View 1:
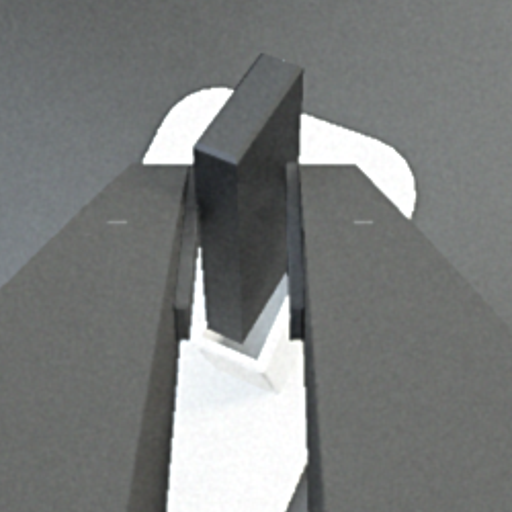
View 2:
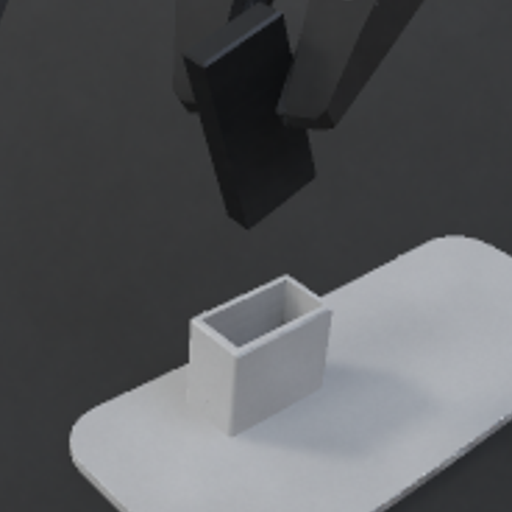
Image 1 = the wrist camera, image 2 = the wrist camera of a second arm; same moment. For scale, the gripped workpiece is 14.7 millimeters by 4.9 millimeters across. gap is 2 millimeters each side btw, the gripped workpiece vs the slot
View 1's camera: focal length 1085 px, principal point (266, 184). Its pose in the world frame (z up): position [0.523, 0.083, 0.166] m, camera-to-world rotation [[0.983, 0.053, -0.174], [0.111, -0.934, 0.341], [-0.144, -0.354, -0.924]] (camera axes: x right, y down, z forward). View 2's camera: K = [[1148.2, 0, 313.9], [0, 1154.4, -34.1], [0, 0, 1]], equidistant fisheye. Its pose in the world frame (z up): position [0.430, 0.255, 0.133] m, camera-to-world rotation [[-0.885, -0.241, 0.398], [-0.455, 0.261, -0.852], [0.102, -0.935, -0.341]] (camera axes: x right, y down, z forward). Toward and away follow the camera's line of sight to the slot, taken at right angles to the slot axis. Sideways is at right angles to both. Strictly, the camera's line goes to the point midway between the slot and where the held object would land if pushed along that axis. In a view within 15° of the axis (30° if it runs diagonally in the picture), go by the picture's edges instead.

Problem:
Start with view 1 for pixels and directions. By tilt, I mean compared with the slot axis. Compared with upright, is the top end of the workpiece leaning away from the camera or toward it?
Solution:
away
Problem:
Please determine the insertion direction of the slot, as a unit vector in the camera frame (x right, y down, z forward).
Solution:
[0.14, 0.35, 0.92]
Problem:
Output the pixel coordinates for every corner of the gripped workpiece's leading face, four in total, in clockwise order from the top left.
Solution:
(263, 246), (291, 258), (240, 342), (211, 329)
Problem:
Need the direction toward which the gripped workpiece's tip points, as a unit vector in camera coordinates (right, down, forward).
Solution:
[0.00, 0.64, 0.77]
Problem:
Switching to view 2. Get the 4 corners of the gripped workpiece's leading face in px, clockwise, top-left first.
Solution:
(232, 217), (295, 168), (312, 179), (249, 229)
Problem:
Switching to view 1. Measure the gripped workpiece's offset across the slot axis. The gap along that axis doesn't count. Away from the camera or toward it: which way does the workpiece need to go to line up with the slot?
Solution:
away
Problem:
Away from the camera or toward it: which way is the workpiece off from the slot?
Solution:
toward
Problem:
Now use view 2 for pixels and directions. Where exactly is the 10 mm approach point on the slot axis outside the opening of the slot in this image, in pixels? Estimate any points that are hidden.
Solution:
(268, 261)
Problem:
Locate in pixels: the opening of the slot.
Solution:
(263, 312)
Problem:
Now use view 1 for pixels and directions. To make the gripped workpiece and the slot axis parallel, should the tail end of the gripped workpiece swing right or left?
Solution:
left
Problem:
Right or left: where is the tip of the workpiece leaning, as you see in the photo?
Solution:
left
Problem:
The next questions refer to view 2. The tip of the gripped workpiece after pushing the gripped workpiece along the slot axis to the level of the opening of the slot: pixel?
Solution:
(263, 290)
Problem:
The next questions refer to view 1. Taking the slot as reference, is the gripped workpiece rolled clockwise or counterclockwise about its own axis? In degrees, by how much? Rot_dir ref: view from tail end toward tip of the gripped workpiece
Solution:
1° clockwise
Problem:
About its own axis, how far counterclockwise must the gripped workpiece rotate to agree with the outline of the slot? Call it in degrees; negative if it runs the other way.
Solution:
+1
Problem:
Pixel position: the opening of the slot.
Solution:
(256, 288)
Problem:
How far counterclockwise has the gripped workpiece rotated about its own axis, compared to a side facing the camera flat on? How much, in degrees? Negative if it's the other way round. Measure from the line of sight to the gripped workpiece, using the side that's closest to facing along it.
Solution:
-28
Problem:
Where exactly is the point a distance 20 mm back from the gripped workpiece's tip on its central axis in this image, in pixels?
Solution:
(250, 189)
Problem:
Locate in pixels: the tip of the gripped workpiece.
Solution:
(252, 292)
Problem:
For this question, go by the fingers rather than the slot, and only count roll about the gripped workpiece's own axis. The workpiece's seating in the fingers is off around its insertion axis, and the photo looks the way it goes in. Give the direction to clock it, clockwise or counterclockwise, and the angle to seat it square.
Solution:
counterclockwise, 27°
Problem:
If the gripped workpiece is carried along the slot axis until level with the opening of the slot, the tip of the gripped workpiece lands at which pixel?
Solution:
(272, 327)
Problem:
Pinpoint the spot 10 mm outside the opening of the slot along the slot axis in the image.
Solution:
(245, 268)
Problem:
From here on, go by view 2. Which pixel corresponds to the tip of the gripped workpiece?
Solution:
(273, 198)
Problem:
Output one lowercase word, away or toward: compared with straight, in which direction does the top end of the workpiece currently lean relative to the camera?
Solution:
toward
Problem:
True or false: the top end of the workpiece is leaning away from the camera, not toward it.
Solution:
False
